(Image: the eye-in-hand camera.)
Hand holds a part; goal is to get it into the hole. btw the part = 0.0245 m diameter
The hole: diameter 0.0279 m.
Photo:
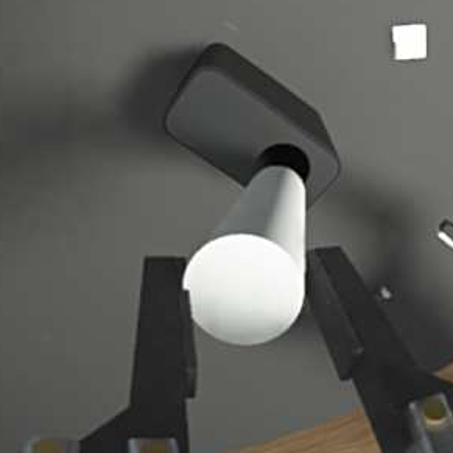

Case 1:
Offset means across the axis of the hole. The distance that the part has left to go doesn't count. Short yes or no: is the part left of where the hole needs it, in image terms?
Yes
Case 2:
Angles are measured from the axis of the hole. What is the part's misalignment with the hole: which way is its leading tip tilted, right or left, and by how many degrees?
Right, 4 degrees
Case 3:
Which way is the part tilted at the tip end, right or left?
Right
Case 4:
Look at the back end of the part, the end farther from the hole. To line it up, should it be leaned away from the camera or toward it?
Away
